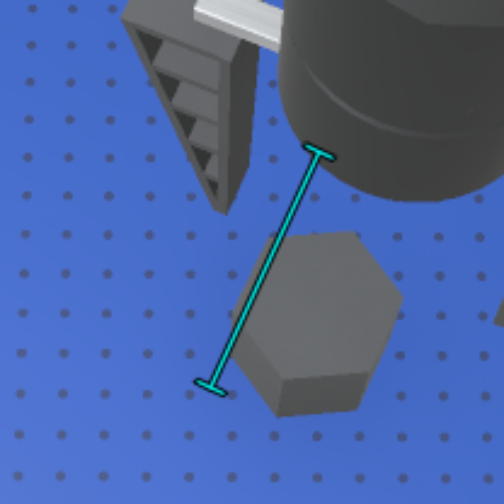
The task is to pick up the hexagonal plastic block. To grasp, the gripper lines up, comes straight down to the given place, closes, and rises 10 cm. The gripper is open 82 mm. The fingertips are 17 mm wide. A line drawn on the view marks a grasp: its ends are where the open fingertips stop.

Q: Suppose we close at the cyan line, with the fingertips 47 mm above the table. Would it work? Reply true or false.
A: false
